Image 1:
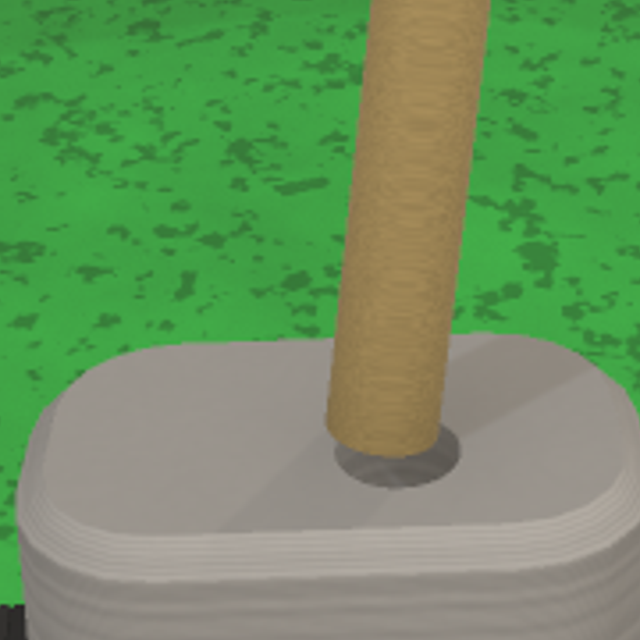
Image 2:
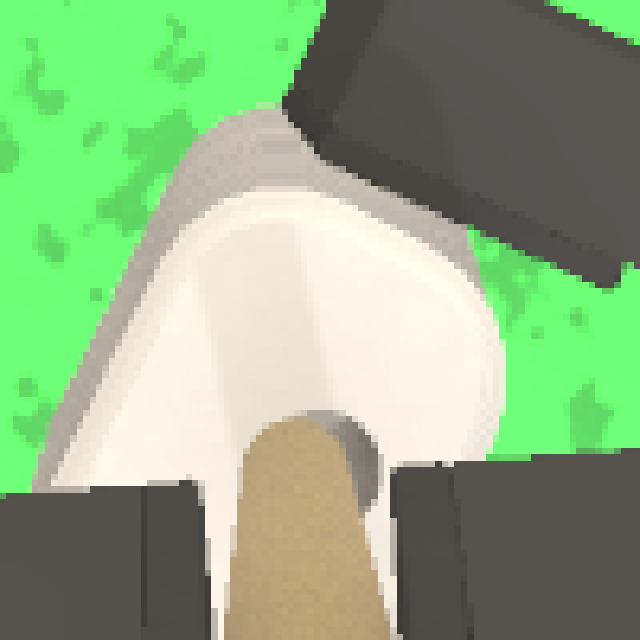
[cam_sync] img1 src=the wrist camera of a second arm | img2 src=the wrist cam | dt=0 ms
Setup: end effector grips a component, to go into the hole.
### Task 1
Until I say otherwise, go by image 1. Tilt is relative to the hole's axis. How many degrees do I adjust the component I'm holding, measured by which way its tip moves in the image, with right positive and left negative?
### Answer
8.0°
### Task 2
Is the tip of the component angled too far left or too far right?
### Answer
Too far left
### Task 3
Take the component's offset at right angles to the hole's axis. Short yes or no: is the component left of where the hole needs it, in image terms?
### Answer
Yes
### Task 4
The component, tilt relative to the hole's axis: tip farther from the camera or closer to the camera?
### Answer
closer
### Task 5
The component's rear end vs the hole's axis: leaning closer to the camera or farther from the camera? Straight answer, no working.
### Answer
farther
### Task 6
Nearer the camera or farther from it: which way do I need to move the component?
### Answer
Nearer the camera.
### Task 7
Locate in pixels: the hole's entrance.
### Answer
(397, 450)
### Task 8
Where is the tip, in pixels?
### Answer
(381, 427)
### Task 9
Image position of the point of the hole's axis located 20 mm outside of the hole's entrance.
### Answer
(386, 115)
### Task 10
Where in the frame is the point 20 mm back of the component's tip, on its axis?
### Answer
(421, 85)
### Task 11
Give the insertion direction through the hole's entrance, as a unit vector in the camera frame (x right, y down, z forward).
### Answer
[0.04, 0.96, 0.27]
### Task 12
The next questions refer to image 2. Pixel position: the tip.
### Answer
(295, 476)
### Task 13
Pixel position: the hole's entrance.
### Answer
(321, 471)
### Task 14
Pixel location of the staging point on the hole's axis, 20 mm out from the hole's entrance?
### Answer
(328, 565)
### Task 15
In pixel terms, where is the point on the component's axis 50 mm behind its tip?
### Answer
(301, 567)
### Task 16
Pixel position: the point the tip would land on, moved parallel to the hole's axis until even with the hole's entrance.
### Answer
(295, 473)
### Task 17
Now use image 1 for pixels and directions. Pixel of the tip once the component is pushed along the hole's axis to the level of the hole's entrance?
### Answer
(382, 437)
